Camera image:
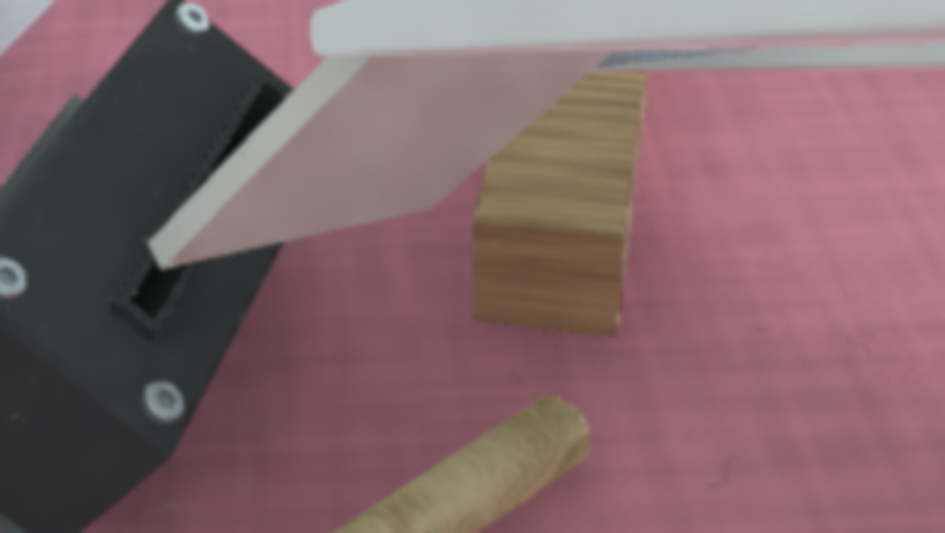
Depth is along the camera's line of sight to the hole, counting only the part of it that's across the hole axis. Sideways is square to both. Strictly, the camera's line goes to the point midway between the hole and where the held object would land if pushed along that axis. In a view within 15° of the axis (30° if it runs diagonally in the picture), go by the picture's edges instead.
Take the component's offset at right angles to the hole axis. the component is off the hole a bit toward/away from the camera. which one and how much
away, 1.3 mm

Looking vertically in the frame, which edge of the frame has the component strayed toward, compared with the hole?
The bottom edge

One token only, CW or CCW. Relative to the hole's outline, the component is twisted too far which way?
CW
